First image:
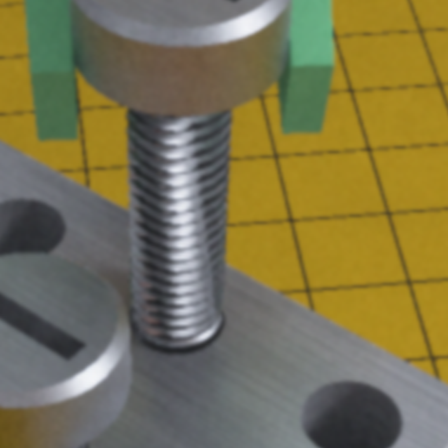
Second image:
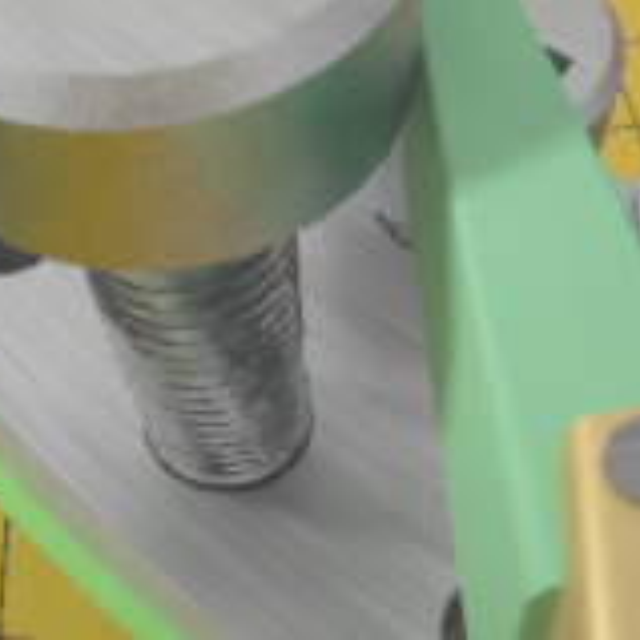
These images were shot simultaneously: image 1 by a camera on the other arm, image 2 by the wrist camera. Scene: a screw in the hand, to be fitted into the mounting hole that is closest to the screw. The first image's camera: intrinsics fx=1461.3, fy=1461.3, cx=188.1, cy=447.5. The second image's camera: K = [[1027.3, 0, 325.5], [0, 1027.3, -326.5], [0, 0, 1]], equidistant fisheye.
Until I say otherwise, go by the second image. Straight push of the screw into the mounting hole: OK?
Yes. It's lined up and straight, so slide it straight in.

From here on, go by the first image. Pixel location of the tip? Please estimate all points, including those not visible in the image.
(176, 314)

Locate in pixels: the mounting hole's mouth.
(176, 319)

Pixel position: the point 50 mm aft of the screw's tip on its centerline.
(179, 127)

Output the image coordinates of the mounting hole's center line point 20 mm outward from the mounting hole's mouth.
(177, 250)

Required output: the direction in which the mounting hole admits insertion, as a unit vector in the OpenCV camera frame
[-0.01, 0.63, 0.78]

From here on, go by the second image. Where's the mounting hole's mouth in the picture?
(227, 418)

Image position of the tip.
(226, 416)

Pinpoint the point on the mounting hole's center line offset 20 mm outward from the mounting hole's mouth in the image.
(213, 351)

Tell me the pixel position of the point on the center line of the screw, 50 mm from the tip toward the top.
(178, 191)

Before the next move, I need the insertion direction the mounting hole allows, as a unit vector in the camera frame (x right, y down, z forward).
[0.00, 0.90, 0.44]

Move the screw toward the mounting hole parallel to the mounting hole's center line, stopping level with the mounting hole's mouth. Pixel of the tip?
(227, 419)

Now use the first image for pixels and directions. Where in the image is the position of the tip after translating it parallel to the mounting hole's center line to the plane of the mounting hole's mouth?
(176, 318)
